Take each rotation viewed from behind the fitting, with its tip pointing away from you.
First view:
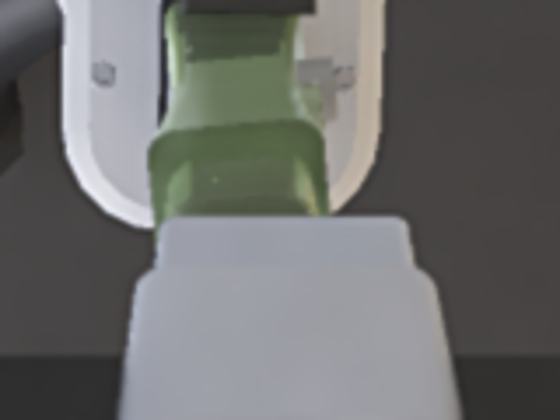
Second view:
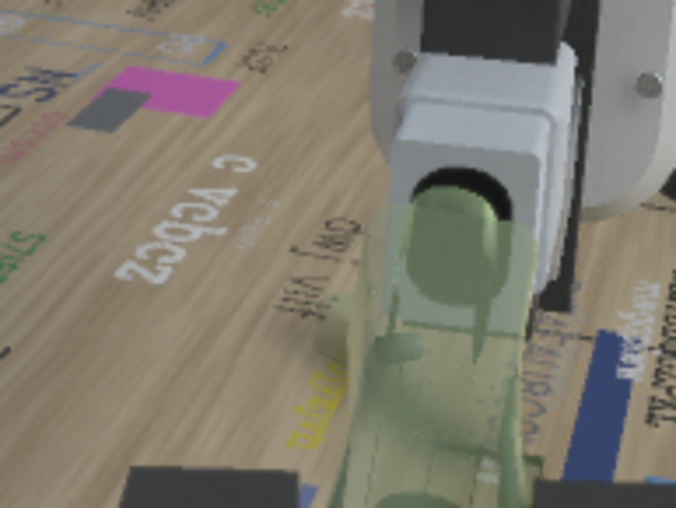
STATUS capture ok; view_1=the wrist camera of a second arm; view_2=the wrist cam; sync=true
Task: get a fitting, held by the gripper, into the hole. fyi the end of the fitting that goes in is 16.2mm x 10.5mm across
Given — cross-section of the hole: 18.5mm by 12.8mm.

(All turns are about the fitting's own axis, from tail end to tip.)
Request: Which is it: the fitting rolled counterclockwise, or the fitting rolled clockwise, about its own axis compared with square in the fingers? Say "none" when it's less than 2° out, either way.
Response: Clockwise
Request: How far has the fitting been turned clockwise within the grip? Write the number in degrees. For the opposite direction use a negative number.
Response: 7
